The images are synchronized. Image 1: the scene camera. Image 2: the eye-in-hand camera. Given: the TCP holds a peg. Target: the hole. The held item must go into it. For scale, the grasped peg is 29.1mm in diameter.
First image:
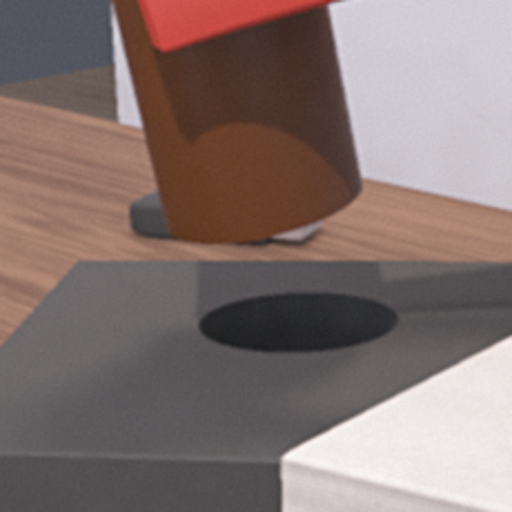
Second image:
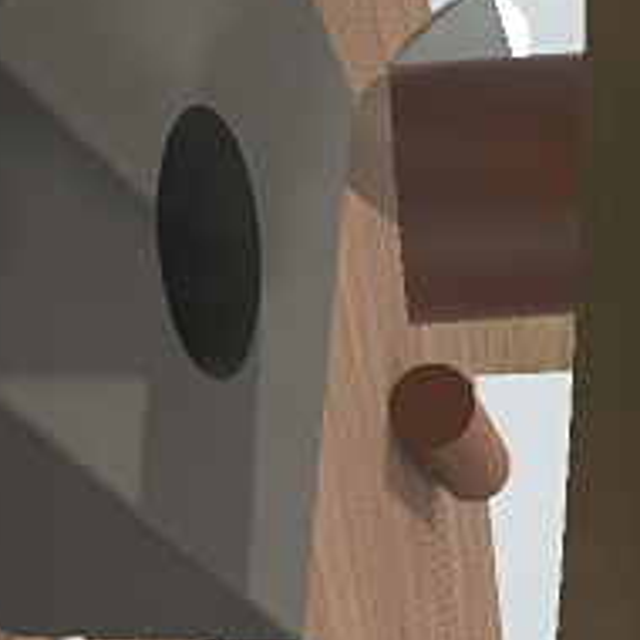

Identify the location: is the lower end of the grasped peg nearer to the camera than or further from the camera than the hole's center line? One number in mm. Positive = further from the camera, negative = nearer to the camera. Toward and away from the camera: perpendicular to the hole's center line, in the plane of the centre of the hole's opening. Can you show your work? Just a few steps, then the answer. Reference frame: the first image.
The first image: leading end at [264, 205], hole at [297, 321]
The second image: leading end at [400, 194], hole at [214, 242]
Let g be the gap along the axis, d the offset away from the first image's camera, and s the offset to the right in the first image
s ≈ -4.5 mm
In the first image it looks 17.0 mm out along the axis: 0.95 g + 0.3 d = 17.0
In the second image it looks -3.5 mm across the axis (down is positive): 0.91 d - 0.42 s = -3.5
Solving: g = 19.8 mm, d = -5.9 mm
So: -5.9
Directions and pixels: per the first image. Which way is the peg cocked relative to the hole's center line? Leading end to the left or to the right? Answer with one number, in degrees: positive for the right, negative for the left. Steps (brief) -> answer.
Leading end at [264, 205]
20 mm back along its center line: [235, 72]
If it were straight, that would be at [259, 66]
The difference has a component of 24.5 px to the left
At about 7.09 px/mm, that's 24.5 / 7.09 = 3.5 mm
Its back end leans asin(3.5 / 20) = 10° that way, so its leading end points to the right
So: 10
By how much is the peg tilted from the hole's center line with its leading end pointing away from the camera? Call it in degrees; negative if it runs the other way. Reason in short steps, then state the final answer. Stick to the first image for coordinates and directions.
If it were straight, the peg would be seen about 76° from end-on
It's seen about 72° from end-on
Its back end leans 76 - 72 = 4° nearer to the camera, so its leading end points further from the camera
So: 4
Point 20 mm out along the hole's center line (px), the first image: [294, 192]
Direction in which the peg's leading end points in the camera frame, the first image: [0.24, 0.87, 0.44]
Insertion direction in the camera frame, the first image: [0.06, 0.92, 0.40]
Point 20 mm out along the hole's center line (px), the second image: [391, 226]
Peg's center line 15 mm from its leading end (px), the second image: [535, 185]
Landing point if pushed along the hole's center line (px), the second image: [232, 209]
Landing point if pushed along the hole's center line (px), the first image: [268, 334]
